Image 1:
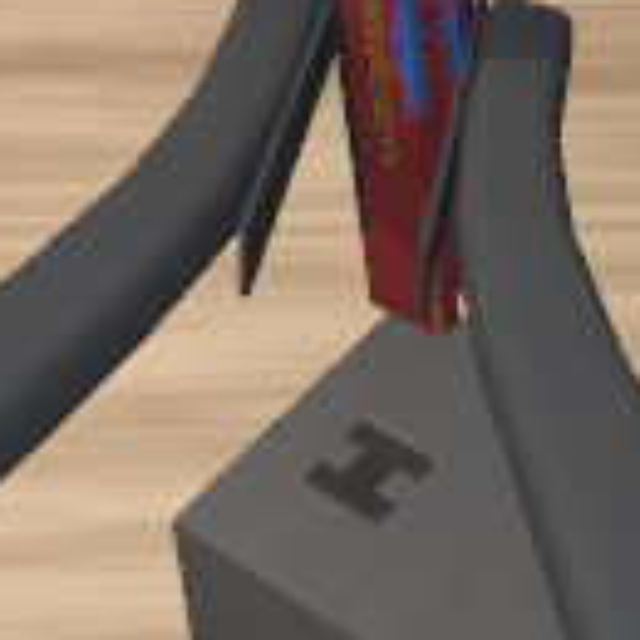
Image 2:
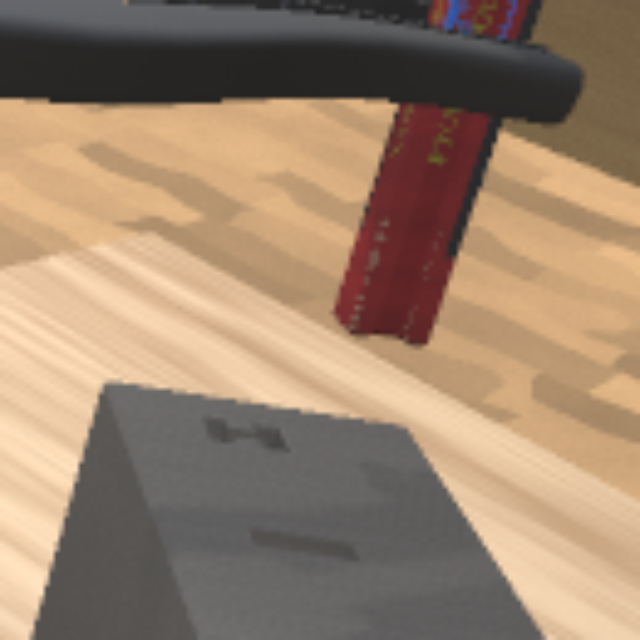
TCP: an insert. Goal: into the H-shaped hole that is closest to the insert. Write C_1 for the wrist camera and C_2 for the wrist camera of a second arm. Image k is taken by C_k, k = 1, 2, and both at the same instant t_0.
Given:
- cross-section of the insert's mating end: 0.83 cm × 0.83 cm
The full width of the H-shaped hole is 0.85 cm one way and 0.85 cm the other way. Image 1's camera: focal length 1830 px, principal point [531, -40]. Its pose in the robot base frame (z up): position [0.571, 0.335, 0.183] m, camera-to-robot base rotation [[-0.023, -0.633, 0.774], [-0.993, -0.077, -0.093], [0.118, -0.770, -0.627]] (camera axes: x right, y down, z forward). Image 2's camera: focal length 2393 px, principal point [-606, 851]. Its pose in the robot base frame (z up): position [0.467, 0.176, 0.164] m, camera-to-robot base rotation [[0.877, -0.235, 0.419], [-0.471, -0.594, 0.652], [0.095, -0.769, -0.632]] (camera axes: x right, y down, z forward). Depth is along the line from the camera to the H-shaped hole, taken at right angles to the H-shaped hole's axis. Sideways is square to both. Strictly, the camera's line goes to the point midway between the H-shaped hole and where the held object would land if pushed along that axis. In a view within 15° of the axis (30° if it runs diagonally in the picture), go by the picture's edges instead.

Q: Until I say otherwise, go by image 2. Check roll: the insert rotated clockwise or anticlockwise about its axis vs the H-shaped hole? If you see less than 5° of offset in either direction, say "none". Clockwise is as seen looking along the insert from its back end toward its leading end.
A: none
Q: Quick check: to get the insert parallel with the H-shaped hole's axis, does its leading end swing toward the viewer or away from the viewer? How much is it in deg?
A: away, 4.8°
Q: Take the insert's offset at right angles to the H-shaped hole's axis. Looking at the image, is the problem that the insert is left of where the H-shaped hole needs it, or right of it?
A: It's right of it.
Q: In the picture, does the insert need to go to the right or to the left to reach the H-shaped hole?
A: It needs to go to the left.
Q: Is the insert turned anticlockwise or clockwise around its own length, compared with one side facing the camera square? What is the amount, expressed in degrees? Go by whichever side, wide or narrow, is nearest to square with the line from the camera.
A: Can't tell exactly from this view: probably between 3.0° clockwise and 26.0° anticlockwise. A closer look or another angle would help.
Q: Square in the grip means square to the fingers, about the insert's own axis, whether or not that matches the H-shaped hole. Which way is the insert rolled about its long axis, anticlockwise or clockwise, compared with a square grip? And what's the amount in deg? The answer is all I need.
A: clockwise, 30.9°
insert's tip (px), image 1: [435, 299]
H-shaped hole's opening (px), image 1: [370, 467]
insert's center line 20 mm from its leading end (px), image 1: [415, 119]
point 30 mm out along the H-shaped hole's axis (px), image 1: [354, 219]
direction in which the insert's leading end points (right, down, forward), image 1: [0.06, 0.85, 0.52]
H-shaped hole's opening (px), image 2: [247, 431]
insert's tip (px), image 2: [377, 333]
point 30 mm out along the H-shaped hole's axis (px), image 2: [333, 158]
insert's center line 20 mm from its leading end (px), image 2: [439, 142]
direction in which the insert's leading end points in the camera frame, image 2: [-0.14, 0.88, 0.45]
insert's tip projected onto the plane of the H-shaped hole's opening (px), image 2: [339, 446]
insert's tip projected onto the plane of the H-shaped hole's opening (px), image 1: [439, 397]
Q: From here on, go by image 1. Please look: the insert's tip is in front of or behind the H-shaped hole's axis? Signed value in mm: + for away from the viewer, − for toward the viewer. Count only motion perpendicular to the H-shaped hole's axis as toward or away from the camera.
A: 7.6
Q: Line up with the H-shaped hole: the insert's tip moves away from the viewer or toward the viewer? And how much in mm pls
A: toward, 7.6 mm
